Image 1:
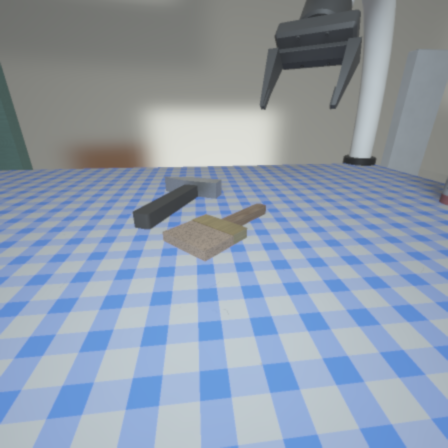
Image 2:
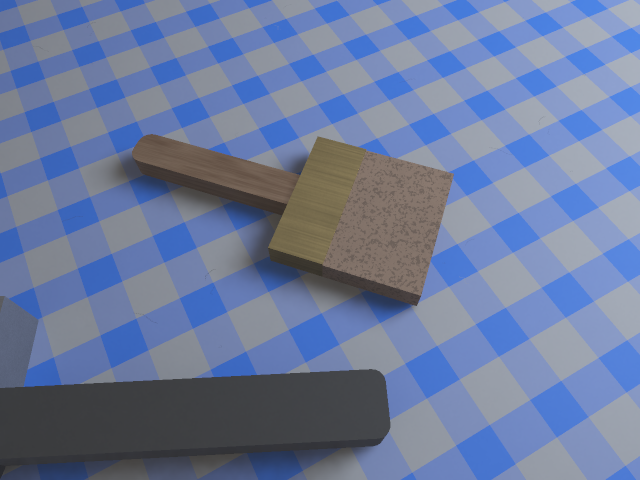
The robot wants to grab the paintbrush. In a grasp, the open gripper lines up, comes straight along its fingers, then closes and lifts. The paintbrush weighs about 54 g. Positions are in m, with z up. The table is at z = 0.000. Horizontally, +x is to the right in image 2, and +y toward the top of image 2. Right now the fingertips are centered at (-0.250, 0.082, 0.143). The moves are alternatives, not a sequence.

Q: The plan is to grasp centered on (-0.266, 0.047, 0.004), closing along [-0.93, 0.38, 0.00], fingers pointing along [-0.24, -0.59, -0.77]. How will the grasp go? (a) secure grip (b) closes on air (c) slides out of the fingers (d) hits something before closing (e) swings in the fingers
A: d

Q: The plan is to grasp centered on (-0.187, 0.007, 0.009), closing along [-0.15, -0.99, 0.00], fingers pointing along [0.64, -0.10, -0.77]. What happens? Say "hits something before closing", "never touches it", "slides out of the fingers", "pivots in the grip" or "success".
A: success

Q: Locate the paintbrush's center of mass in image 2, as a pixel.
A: (316, 202)

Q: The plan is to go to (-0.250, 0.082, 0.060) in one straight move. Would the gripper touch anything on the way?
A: No.

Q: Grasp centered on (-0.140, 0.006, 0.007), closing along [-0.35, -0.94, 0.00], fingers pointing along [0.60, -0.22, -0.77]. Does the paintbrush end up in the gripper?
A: Yes

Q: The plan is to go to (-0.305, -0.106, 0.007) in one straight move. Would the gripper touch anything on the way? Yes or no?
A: Yes

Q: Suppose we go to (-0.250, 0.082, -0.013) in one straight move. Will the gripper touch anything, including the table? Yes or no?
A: Yes
